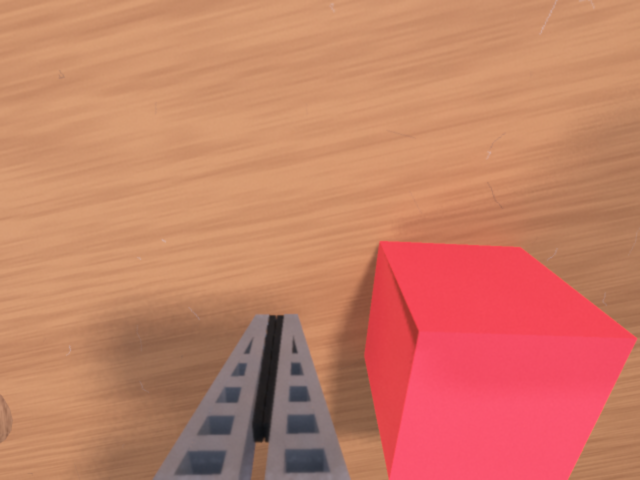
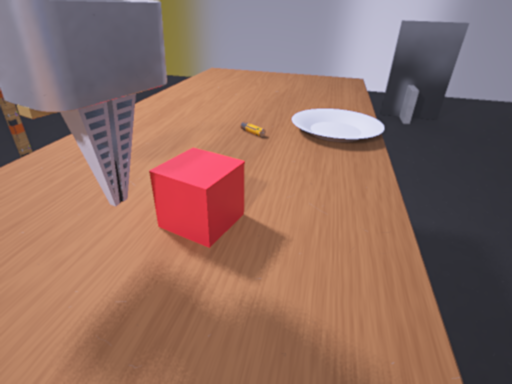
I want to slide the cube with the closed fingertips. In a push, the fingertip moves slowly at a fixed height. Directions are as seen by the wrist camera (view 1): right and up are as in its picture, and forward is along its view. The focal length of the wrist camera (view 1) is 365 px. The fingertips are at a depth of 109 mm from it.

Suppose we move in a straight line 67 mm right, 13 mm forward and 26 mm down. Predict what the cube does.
It slides along with almost no turn.

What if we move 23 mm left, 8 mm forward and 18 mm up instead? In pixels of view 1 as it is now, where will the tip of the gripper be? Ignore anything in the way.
(209, 261)

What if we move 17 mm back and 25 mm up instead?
(269, 236)

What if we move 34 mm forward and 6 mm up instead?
(287, 287)

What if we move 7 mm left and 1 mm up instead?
(252, 317)
